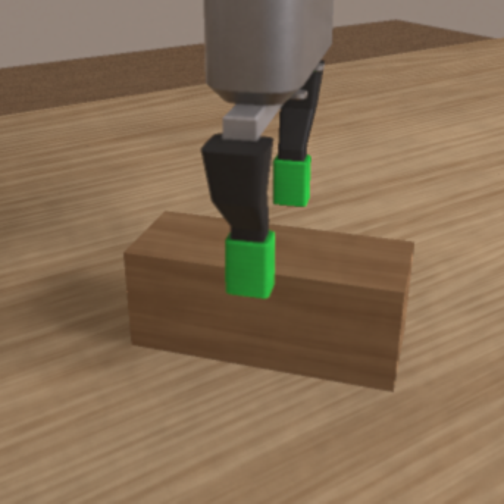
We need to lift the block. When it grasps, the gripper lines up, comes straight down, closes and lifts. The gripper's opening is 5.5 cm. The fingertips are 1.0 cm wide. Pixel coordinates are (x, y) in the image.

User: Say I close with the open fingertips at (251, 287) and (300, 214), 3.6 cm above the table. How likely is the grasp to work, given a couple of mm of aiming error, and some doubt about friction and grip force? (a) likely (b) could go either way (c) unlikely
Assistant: b
